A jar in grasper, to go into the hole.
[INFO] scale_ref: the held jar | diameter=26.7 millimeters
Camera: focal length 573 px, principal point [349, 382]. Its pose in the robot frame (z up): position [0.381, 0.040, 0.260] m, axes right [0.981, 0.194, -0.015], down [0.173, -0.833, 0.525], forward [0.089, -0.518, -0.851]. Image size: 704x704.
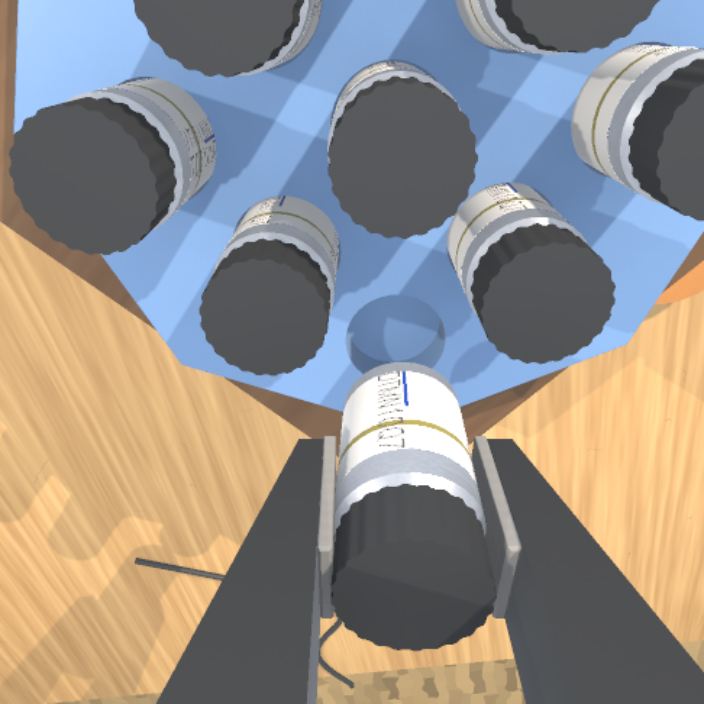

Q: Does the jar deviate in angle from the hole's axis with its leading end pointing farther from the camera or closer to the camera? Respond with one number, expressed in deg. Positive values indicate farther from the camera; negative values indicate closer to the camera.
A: 2
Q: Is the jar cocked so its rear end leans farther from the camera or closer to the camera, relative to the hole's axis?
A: Closer
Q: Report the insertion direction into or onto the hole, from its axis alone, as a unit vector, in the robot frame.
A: [0.00, 0.00, -1.00]
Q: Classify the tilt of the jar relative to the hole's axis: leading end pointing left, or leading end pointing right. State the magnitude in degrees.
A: 1° right
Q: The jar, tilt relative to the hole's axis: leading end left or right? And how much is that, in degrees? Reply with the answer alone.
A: 1° right
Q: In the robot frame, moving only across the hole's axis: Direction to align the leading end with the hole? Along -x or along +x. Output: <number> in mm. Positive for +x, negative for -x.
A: 0.2
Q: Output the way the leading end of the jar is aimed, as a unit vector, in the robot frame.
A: [0.03, -0.02, -1.00]
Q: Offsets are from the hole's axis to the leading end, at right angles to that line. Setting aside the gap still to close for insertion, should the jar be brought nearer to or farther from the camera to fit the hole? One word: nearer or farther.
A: nearer
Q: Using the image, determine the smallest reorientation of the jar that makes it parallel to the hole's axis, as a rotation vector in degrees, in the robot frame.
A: [1, 2, 0]
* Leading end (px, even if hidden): [400, 407]
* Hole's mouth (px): [395, 341]
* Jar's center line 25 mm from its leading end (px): [405, 476]
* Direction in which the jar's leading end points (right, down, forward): [0.04, -0.50, 0.86]
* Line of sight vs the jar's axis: 33°
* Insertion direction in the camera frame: [0.02, -0.52, 0.85]
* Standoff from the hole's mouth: 31.5 mm
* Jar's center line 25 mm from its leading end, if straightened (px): [408, 479]
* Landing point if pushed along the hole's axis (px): [393, 345]
